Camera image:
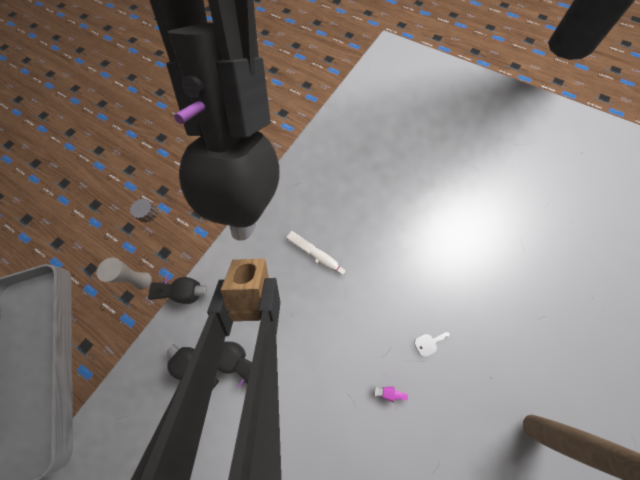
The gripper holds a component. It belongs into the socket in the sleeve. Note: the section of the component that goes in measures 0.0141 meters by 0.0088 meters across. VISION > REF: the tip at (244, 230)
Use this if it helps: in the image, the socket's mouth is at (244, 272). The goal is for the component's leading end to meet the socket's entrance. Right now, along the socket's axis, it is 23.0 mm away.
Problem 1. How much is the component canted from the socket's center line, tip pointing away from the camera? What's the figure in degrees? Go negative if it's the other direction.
10
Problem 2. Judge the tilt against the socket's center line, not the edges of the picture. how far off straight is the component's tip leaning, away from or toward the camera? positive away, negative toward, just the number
+10°
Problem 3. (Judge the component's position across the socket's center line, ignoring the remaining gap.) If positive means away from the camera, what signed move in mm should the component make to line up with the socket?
-2 mm
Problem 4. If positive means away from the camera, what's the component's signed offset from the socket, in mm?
+2 mm
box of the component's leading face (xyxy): [232, 222, 255, 240]
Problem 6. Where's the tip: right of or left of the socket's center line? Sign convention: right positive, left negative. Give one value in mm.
4
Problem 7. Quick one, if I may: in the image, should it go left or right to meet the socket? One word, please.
left
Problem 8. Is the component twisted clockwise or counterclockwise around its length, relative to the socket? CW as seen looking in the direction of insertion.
clockwise
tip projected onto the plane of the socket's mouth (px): (252, 268)
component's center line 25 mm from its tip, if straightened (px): (233, 180)
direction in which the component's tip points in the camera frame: [-0.03, 0.73, 0.68]
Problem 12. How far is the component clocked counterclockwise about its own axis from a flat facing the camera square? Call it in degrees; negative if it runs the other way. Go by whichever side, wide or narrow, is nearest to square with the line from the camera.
-32
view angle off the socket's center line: 51 degrees
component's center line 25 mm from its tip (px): (235, 184)
